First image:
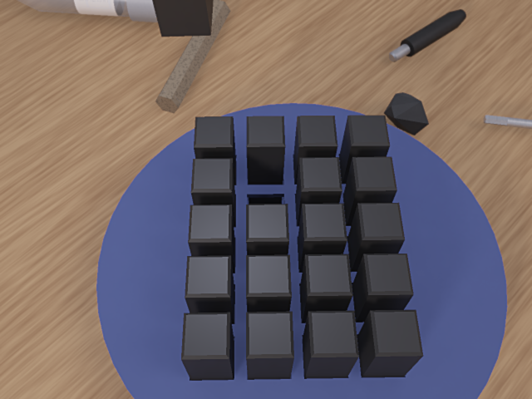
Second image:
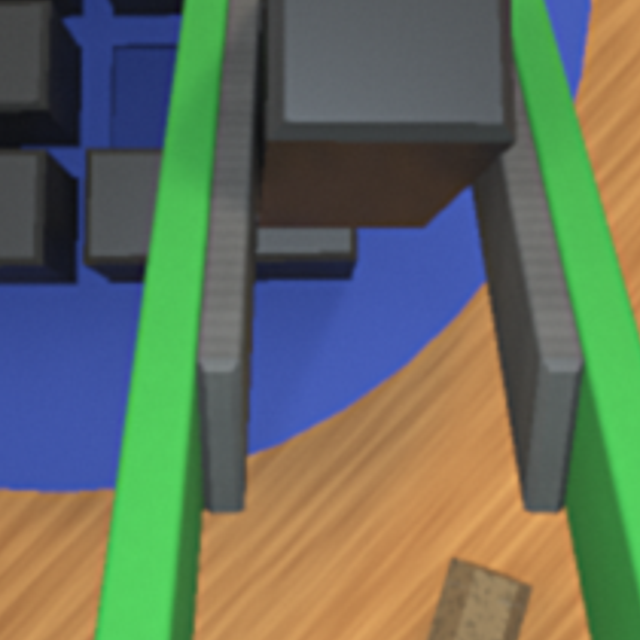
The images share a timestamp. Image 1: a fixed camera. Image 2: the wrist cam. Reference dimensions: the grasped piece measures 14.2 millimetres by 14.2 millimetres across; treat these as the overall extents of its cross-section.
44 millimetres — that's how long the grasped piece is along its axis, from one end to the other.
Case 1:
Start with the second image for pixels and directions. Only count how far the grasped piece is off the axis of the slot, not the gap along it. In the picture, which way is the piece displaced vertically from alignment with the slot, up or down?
Down

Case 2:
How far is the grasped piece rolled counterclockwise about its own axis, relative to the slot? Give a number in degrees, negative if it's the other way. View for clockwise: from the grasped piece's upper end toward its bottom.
-1

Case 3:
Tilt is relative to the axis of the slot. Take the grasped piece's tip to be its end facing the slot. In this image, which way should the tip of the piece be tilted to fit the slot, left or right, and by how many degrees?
Right, 2 degrees

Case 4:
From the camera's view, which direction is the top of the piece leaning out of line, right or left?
Right

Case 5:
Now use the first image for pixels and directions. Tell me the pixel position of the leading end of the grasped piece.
(188, 21)

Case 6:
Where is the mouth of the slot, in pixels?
(265, 210)

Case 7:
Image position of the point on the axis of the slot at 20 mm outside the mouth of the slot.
(266, 182)

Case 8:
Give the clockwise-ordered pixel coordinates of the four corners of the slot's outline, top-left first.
(246, 194), (284, 193), (285, 226), (246, 227)

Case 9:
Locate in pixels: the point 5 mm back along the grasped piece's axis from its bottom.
(185, 7)

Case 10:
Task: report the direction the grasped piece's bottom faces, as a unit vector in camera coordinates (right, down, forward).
[0.04, 0.50, 0.86]

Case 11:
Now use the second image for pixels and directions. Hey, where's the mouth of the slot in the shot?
(163, 94)

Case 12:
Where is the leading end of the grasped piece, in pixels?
(339, 148)

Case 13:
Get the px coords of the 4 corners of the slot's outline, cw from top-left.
(112, 45), (215, 43), (215, 145), (110, 147)

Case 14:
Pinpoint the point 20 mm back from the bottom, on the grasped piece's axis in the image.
(358, 102)

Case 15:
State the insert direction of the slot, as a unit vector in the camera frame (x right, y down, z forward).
[0.00, 0.25, 0.97]

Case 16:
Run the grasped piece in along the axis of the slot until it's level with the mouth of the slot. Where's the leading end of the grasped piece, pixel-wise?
(326, 240)

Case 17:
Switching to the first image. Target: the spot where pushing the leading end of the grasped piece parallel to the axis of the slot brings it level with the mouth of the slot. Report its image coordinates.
(209, 166)

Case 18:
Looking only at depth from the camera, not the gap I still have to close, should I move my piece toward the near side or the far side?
Toward the near side.

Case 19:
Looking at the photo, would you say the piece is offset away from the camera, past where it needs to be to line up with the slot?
Yes
